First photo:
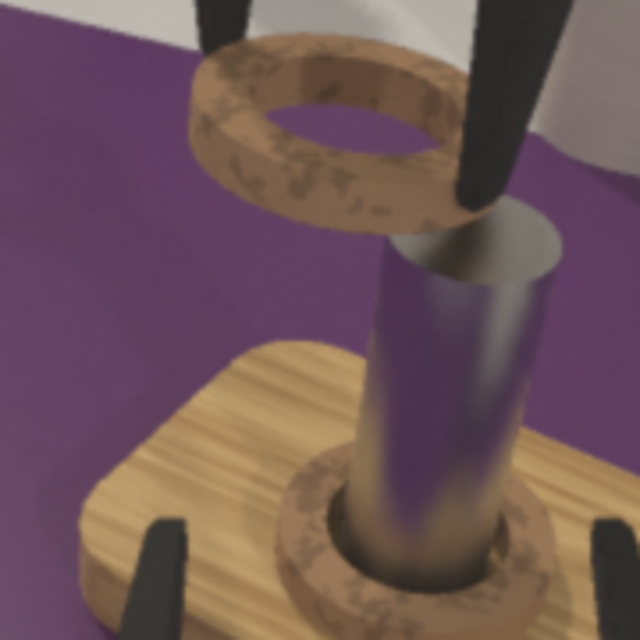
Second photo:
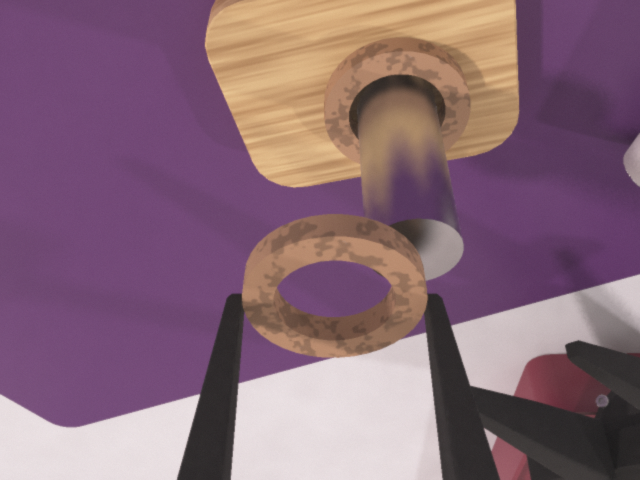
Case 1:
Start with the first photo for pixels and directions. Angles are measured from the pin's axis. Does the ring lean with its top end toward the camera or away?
away
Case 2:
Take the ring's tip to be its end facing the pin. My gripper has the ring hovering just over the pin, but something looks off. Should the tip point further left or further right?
Further right.
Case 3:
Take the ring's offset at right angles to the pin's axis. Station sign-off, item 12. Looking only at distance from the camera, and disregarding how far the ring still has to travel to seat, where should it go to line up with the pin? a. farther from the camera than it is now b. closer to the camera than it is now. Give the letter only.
b
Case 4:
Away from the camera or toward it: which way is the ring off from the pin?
away
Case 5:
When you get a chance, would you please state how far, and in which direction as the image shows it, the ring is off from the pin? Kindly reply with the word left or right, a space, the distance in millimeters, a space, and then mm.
left 15 mm
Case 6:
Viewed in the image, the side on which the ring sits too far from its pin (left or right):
Left
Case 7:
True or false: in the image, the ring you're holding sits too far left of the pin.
True
